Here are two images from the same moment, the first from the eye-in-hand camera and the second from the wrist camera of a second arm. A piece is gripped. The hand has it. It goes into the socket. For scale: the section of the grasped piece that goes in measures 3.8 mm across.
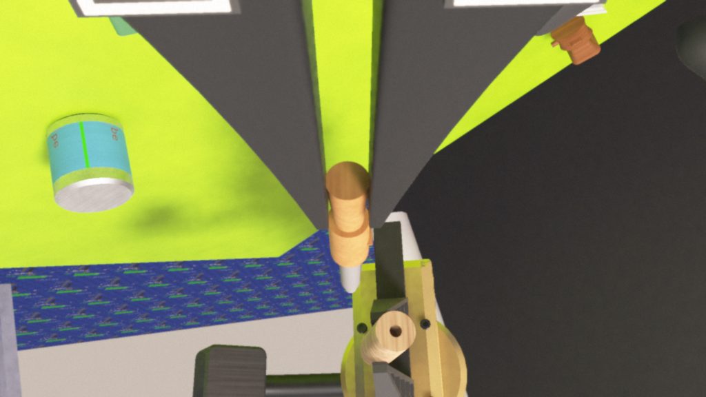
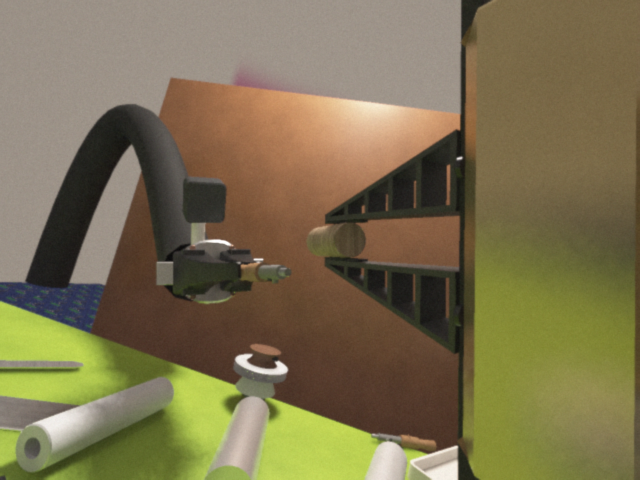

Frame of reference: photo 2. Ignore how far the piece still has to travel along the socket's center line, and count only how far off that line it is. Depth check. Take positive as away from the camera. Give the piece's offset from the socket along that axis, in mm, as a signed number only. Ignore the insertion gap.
-13.7
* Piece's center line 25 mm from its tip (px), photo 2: (268, 272)
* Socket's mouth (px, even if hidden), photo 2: (320, 241)
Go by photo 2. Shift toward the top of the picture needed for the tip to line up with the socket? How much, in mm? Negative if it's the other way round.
14.9
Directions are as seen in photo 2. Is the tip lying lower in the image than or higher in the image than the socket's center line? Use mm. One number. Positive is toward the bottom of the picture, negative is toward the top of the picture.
14.9
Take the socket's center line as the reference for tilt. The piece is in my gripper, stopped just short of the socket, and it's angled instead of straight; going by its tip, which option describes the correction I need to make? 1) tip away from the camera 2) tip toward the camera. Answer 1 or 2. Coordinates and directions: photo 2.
2
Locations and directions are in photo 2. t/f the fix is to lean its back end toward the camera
false
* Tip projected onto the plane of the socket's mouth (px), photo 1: (349, 289)
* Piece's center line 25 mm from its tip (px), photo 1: (349, 259)
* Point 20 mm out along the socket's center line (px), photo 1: (410, 316)
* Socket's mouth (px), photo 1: (395, 331)
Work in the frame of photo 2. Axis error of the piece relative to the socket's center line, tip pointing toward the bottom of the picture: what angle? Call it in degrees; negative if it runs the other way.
-4
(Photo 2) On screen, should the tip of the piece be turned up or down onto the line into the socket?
down
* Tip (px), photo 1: (350, 287)
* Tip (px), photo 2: (288, 272)
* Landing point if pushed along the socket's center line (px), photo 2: (289, 272)
